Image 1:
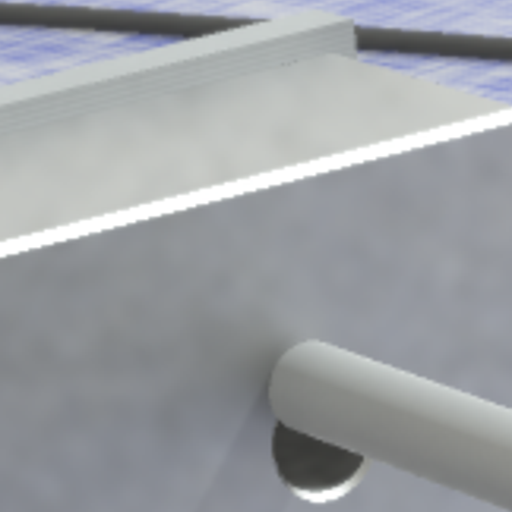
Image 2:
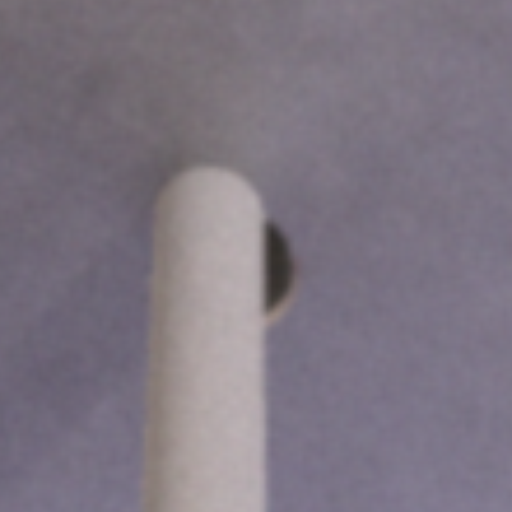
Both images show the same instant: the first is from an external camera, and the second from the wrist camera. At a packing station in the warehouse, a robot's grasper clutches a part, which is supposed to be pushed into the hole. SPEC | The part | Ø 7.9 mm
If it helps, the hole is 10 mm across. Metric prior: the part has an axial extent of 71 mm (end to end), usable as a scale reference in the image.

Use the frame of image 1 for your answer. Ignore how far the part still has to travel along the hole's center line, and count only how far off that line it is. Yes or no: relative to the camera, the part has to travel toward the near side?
No
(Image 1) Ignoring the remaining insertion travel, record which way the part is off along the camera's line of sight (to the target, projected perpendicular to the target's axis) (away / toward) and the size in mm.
Toward, 3.8 mm
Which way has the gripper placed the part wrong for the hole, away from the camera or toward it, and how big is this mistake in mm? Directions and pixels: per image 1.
Toward the camera, 3.8 mm.
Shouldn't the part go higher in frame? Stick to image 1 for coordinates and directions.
No
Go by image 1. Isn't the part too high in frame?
Yes
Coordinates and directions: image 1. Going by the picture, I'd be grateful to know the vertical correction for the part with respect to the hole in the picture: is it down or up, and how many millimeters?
Down, 3.7 mm
